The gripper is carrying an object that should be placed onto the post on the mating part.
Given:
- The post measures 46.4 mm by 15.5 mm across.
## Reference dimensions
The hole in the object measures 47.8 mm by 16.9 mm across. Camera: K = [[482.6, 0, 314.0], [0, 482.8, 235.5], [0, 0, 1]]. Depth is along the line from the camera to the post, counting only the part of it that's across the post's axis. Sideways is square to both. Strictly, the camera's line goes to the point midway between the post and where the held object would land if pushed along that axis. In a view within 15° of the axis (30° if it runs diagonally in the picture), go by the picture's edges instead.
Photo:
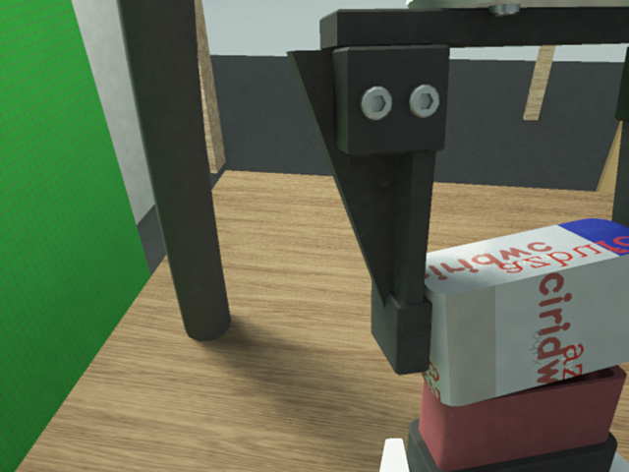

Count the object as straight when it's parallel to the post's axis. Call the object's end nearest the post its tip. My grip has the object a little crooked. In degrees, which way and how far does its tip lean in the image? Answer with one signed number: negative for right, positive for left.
-8°
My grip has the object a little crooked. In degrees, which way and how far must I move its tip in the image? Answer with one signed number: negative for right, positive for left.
8°
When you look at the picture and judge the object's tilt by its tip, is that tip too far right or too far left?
The tip is too far right.
